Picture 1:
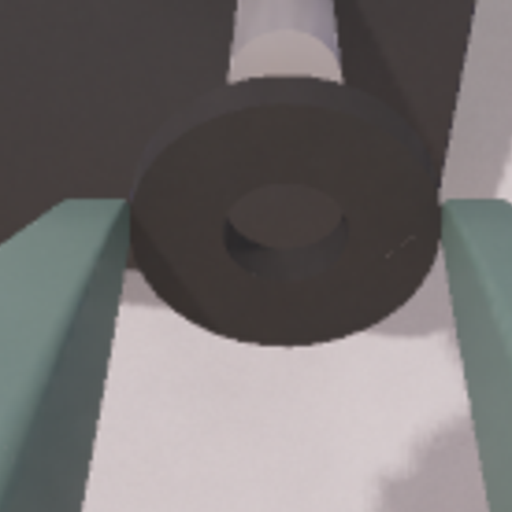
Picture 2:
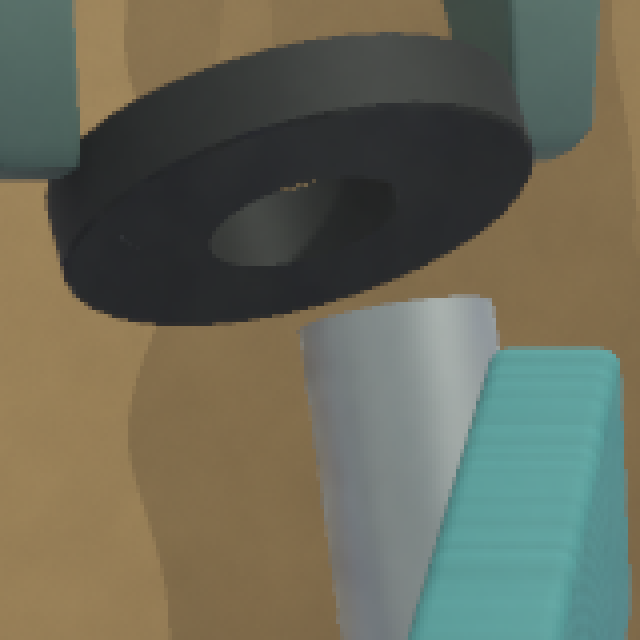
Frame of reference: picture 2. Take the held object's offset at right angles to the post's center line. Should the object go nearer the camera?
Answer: Yes
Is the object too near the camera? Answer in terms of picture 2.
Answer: No
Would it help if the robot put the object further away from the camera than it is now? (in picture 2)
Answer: No
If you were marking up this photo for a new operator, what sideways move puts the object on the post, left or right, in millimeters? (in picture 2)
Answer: Right, 4.8 mm
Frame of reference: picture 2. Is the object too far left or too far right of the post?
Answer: left
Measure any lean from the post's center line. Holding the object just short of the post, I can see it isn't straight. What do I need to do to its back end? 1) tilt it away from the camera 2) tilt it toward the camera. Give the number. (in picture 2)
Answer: 2
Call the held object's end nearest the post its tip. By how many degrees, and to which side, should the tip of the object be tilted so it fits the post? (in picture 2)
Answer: 8° to the left
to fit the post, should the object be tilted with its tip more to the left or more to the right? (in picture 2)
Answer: left
